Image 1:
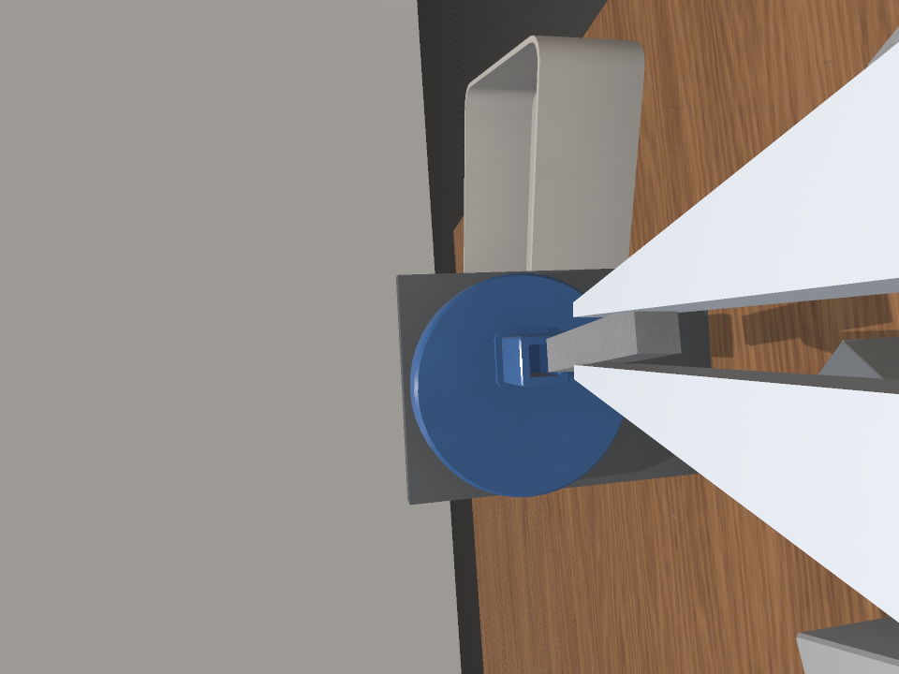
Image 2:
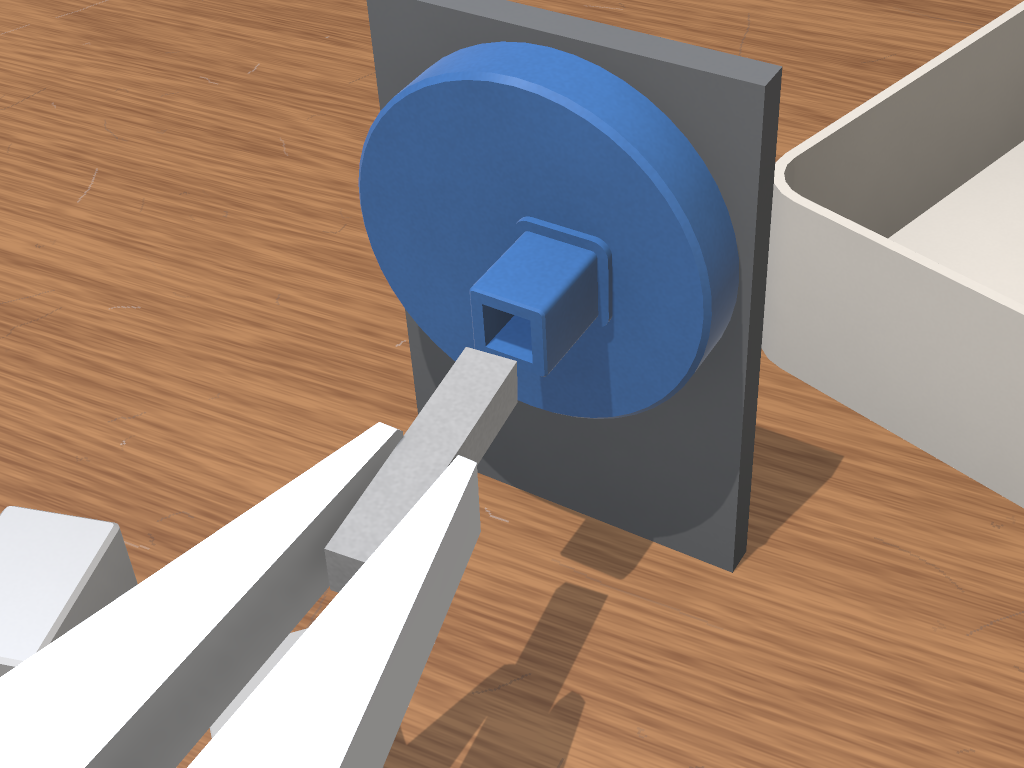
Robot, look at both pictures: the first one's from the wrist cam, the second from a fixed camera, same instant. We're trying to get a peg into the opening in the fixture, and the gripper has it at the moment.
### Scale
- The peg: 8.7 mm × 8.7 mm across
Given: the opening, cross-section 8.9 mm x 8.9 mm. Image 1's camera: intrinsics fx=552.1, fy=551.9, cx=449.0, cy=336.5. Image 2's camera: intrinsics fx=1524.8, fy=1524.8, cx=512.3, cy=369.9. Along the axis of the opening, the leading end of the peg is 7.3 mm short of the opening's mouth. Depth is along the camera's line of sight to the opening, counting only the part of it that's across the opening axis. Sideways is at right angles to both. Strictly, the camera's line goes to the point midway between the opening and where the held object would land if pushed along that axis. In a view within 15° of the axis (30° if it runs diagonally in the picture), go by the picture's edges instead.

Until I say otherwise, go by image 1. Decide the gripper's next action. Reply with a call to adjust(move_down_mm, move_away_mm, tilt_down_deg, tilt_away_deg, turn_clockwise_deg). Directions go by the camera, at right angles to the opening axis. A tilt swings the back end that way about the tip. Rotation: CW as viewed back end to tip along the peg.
adjust(1.7, -2.2, 7, 1, -2)
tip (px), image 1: (563, 355)
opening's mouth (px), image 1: (544, 360)
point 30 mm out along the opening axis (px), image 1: (592, 364)
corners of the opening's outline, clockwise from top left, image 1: (528, 344), (559, 343), (561, 375), (530, 377)
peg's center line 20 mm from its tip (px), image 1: (596, 346)
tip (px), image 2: (492, 374)
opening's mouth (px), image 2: (507, 333)
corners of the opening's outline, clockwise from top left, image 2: (482, 304), (530, 320), (532, 363), (485, 346)
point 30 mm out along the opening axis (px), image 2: (403, 449)
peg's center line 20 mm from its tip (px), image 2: (436, 457)
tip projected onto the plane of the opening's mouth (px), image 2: (515, 348)
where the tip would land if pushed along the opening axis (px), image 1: (552, 354)
